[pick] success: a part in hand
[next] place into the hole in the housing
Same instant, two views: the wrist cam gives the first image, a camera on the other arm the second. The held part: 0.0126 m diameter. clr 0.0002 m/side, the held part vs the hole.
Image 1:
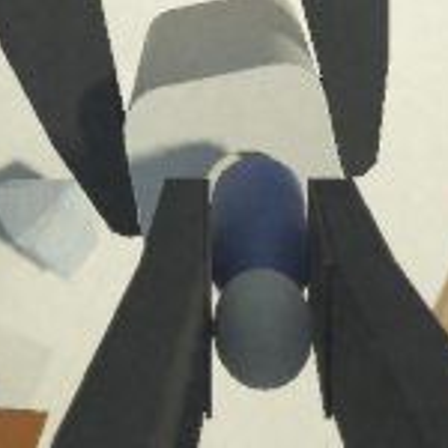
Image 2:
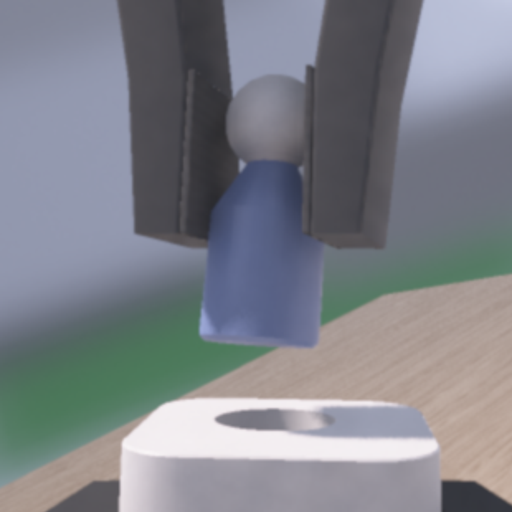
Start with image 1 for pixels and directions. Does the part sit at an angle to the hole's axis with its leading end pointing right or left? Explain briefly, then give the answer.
Leading end at [258, 198]
20 mm back along its center line: [261, 302]
If it were straight, that would be at [266, 276]
The difference has a component of 6.5 px left
At about 8.67 px/mm, that's 6.5 / 8.67 = 0.7 mm
Its back end leans asin(0.7 / 20) = 2° that way, so its leading end points right
Final answer: Right
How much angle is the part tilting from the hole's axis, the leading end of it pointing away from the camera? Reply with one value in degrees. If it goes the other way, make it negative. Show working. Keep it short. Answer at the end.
If it were straight, the part would be seen about 24° from end-on
It's seen about 32° from end-on
Its back end leans 32 - 24 = 8° farther from the camera, so its leading end points closer to the camera
Final answer: -8
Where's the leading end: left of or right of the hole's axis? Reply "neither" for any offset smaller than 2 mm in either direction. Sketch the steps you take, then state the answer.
Leading end at [258, 198], hole at [248, 196]
Gap along the axis ≈ 8.0 mm
Pushed straight in, it lands at [255, 173]
Its miss has a component of 8.9 px right
Scale that way ≈ 6.94 px/mm
Offset = 8.9 / 6.94 = 1.3 mm
Final answer: neither
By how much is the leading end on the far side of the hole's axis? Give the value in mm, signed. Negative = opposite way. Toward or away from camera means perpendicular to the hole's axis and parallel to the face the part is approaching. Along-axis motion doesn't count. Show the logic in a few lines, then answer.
Image 1: leading end at [258, 198], hole at [248, 196]
Image 2: leading end at [258, 344], hole at [275, 419]
Let g be the gap along the axis, d the offset away from image 1's camera, and s the offset to the right in image 1
s ≈ 1.3 mm
In image 1 it looks 0.3 mm out along the axis: 0.4 g + 0.92 d - 0.01 s = 0.3
In image 2 it looks 7.4 mm out along the axis: 0.98 g + 0.17 d + 0.03 s = 7.4
Solving: g = 8.1 mm, d = -3.2 mm
Final answer: -3.2
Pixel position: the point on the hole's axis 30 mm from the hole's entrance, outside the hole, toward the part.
[258, 315]
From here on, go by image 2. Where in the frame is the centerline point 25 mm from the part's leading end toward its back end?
[276, 116]
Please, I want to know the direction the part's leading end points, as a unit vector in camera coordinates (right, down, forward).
[-0.07, 0.95, -0.31]
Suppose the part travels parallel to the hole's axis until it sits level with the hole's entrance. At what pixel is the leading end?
[257, 424]
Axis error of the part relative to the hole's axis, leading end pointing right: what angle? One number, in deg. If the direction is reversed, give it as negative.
-4
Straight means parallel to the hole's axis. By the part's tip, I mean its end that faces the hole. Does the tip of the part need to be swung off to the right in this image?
Yes.
